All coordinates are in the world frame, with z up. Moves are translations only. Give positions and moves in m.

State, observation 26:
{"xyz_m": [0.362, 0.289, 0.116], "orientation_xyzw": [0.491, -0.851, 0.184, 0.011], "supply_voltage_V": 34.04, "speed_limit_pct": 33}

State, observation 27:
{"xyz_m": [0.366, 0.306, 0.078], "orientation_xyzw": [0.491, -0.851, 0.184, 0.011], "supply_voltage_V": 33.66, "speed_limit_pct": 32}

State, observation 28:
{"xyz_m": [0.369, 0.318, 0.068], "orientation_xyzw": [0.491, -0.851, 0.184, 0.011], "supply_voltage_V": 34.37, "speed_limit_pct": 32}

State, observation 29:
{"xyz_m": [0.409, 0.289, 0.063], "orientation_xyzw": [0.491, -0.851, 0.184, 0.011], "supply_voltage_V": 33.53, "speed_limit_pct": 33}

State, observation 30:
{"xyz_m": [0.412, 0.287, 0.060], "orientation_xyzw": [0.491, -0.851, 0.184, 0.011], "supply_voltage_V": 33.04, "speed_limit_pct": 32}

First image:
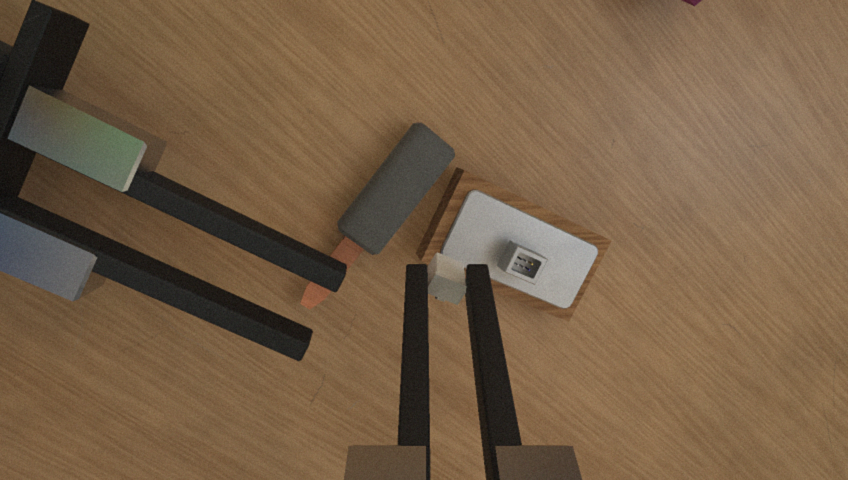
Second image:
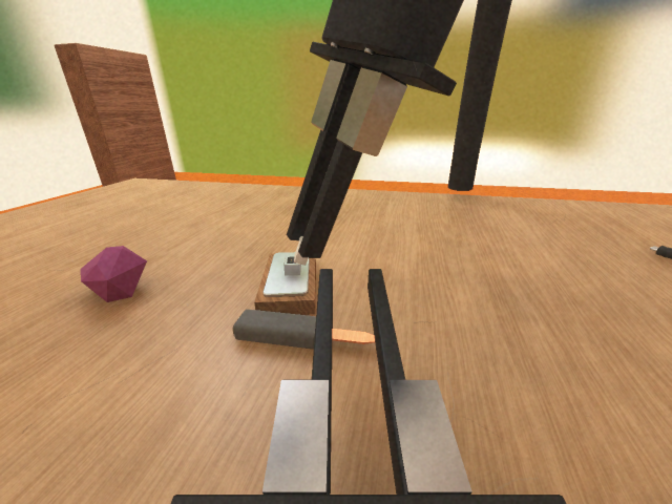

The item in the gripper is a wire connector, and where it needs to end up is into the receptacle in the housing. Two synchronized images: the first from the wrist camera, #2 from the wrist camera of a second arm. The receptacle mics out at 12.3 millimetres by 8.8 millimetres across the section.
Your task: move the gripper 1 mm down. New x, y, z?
[0.412, 0.287, 0.059]
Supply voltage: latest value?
33.04 V
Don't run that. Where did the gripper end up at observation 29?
[0.409, 0.289, 0.063]
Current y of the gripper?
0.287
